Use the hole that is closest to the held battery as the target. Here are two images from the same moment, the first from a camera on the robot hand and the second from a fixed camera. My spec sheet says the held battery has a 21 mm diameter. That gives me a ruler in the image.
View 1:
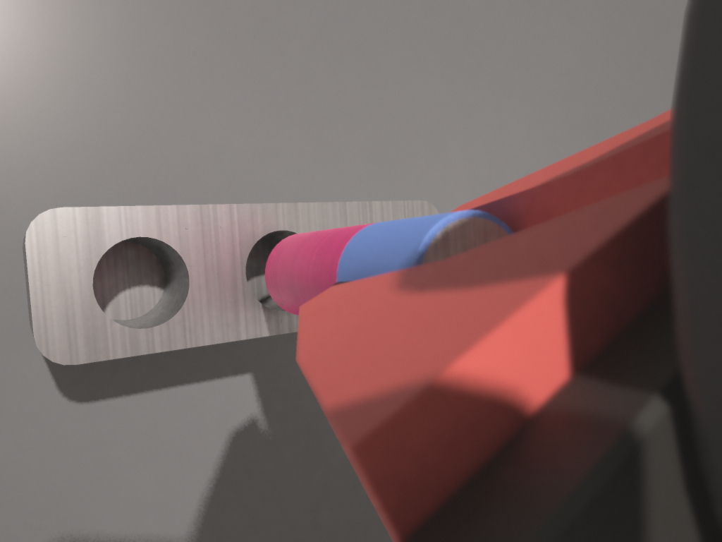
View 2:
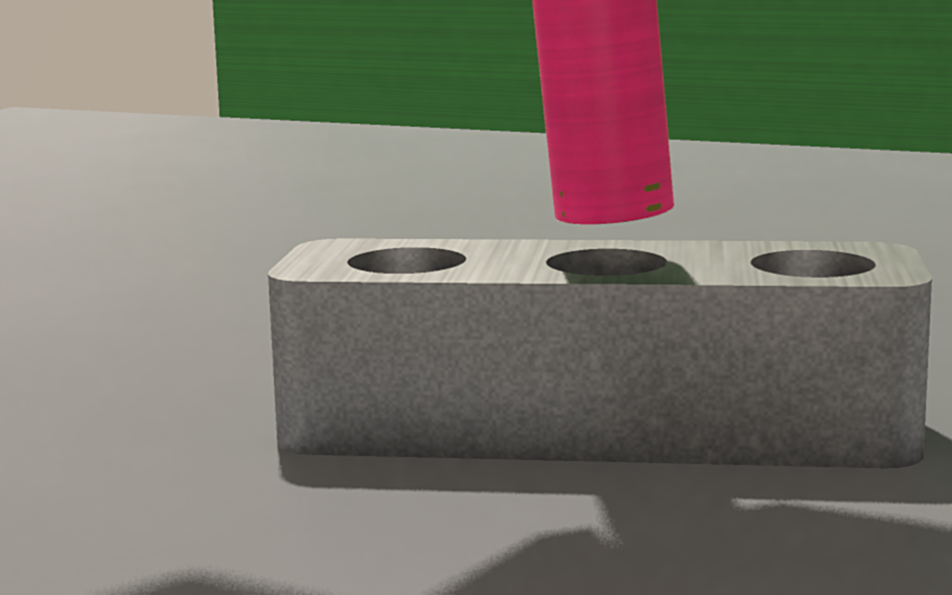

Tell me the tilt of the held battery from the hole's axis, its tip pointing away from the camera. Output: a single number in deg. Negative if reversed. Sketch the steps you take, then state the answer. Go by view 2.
Tip at [614, 212]
30 mm back along its center line: [598, 41]
If it were straight, that would be at [614, 40]
The difference has a component of 0.1 px farther from the camera
At about 0.56 px/mm, that's 0.1 / 0.56 = 0.2 mm
Its rear end leans asin(0.2 / 30) = 0° that way
Final answer: 0
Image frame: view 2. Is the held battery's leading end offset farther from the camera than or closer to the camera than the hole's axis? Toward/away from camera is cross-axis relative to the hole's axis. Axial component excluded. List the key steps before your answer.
View 2: tip at [614, 212], hole at [606, 261]
View 1: tip at [304, 274], hole at [284, 270]
Let g be the gap along the axis, d the offset away from view 2's camera, and s the offset to the right in view 2
s ≈ 1.4 mm
In view 2 it looks 8.6 mm out along the axis: 0.97 g + 0.22 d = 8.6
In view 1 it looks 0.9 mm across the axis (down is positive): -0.99 d - 0.14 s = 0.9
Solving: g = 9.1 mm, d = -1.1 mm
Final answer: closer
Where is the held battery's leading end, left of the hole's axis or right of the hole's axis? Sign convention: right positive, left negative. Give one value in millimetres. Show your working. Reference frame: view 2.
Tip at [614, 212], hole at [606, 261]
Gap along the axis ≈ 9.0 mm
Pushed straight in, it lands at [614, 262]
Its miss has a component of 8.1 px right
Scale that way ≈ 5.66 px/mm
Offset = 8.1 / 5.66 = 1.4 mm
Final answer: +1.4
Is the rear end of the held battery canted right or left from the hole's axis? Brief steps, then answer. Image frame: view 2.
Tip at [614, 212]
30 mm back along its center line: [598, 41]
If it were straight, that would be at [614, 40]
The difference has a component of 15.9 px left
At about 5.86 px/mm, that's 15.9 / 5.86 = 2.7 mm
Its rear end leans asin(2.7 / 30) = 5° that way, so its tip points right
Final answer: left
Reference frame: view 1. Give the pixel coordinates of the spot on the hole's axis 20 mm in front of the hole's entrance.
[318, 270]
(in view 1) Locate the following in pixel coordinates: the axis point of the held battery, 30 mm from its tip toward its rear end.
[355, 276]
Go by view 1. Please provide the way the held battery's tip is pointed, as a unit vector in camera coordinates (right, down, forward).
[-0.44, -0.01, 0.90]
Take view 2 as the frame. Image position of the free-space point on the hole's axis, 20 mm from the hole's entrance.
[606, 149]
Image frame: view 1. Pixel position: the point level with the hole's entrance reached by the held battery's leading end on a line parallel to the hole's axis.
[289, 274]
